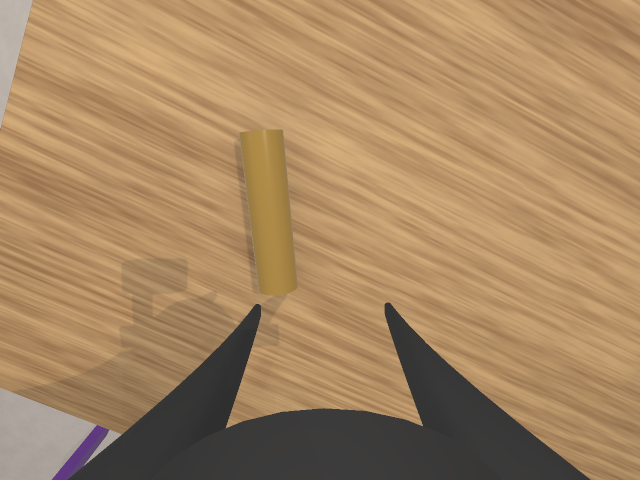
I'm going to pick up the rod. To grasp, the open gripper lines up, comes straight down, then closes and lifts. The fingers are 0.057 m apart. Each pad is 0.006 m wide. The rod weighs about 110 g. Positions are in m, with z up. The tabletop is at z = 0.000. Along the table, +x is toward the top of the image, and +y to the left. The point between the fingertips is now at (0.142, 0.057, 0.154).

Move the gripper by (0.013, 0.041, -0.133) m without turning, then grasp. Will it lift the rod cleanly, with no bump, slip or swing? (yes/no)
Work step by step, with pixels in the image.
Open fingertips: (238, 225) and (307, 224)
Their height above the table: 0.020 m
Way in: clear.
The fingers overlap it by 0.014 m from their tips.
Width at the pads: 0.033 m
Once gripped, the pads press on it about 15° from head-on.
Weight: about 110 g
Center of mass: (270, 214), 0.009 m horizontally from the middle of where it's gripped
The pads can hold that.
Answer: yes
